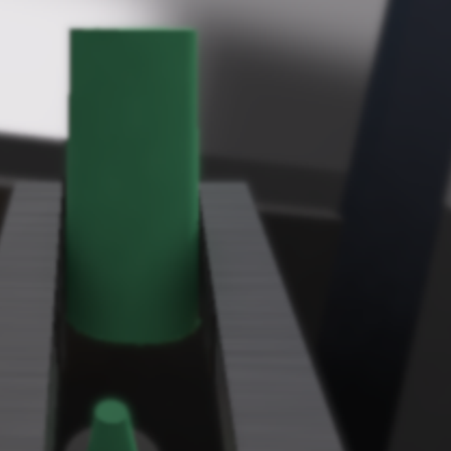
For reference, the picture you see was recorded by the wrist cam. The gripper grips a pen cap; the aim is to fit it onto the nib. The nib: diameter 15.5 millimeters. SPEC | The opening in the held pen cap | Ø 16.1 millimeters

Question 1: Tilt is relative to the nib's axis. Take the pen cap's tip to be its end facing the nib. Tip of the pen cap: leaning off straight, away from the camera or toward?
Toward

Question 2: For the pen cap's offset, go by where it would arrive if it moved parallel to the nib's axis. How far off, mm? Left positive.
-3 mm

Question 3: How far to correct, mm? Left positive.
3 mm

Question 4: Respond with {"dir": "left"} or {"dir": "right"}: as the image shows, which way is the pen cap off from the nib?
{"dir": "right"}
